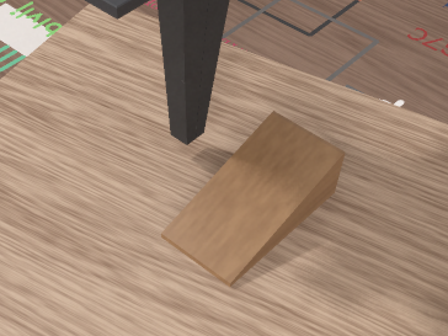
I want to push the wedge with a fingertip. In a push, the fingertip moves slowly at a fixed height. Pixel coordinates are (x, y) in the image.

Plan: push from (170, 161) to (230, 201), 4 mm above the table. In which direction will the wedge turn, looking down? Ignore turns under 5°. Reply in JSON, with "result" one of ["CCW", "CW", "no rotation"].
{"result": "CCW"}

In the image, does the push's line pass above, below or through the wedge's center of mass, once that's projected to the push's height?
Below it

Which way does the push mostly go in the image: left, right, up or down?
right
